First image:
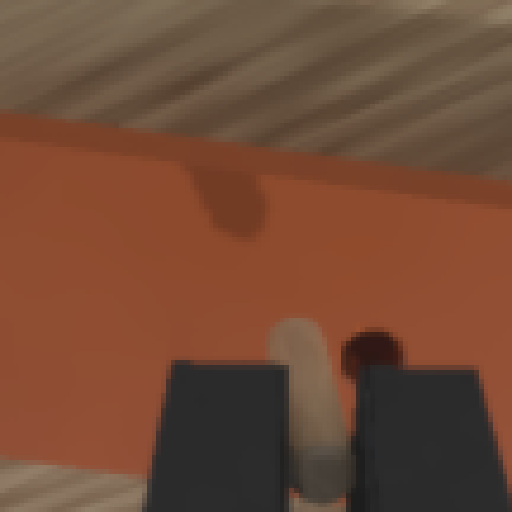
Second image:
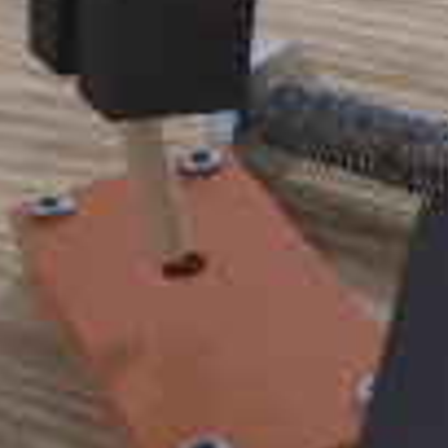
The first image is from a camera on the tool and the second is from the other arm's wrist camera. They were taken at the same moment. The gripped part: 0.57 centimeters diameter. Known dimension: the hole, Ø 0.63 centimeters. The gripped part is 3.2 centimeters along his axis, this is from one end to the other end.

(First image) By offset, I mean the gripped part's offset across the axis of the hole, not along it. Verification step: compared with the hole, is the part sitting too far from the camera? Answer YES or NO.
NO
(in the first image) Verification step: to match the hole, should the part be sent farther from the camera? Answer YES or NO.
YES
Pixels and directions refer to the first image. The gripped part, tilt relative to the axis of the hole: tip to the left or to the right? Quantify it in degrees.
left, 3°
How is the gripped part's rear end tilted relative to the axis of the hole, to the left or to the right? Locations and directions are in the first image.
right
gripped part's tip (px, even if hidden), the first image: [294, 341]
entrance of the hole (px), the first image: [371, 359]
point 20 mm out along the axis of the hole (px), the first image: [385, 434]
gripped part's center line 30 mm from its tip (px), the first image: [321, 466]
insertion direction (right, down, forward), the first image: [0.06, -0.45, 0.89]
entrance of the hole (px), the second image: [183, 264]
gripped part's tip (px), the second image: [170, 257]
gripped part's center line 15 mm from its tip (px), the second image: [146, 153]
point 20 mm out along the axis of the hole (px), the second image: [154, 134]
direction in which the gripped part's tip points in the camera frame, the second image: [0.11, 0.82, 0.56]
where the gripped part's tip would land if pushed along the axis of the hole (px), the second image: [180, 301]
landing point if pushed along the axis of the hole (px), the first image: [292, 318]
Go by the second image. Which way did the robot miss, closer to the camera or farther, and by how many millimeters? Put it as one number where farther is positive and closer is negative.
-9.2 mm
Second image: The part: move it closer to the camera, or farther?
Farther
